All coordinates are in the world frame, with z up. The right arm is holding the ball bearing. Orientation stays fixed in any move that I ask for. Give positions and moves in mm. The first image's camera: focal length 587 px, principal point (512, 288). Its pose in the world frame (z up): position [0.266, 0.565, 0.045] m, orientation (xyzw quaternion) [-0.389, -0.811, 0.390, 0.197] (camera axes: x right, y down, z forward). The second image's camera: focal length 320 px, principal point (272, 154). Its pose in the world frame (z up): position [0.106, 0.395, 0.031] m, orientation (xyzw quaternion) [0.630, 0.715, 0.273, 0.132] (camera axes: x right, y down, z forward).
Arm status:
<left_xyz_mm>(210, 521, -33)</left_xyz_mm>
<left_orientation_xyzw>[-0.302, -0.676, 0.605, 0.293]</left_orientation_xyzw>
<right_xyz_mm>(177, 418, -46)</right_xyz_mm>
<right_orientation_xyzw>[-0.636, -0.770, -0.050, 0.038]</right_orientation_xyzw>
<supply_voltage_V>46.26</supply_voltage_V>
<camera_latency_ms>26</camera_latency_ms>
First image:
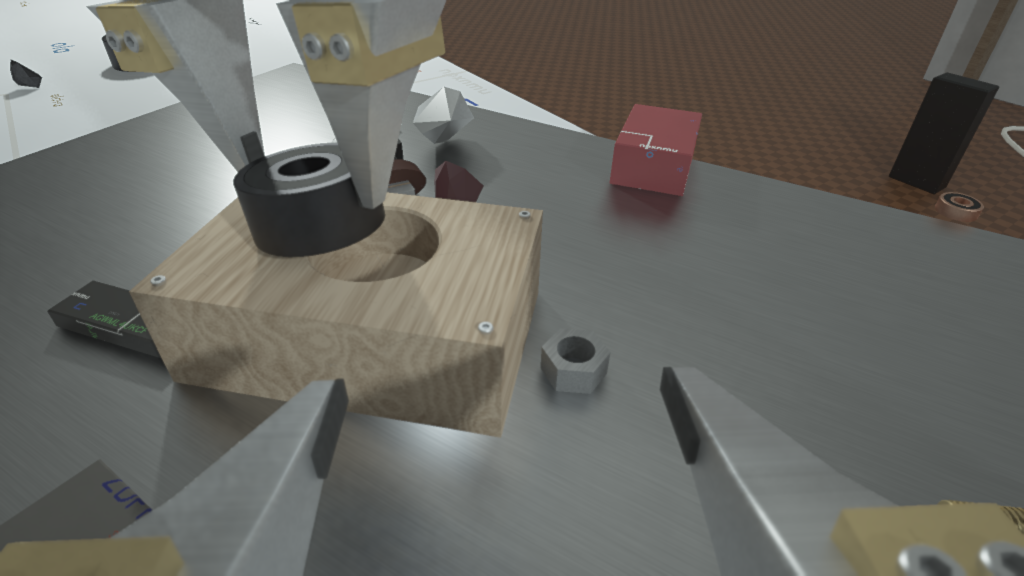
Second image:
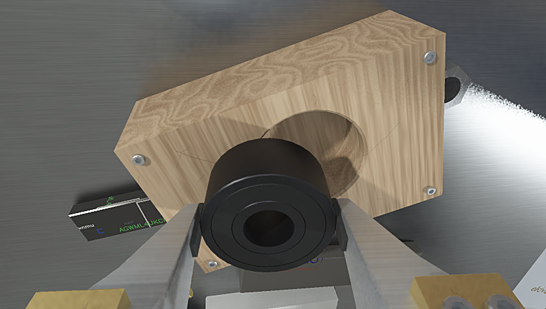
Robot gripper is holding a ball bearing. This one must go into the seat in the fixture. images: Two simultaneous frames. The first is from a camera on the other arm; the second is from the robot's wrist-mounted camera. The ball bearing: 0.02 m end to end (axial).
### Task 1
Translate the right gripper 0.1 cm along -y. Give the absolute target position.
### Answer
(177, 417, -46)

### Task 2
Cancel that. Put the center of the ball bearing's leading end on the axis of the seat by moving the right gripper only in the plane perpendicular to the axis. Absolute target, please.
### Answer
(169, 433, -46)
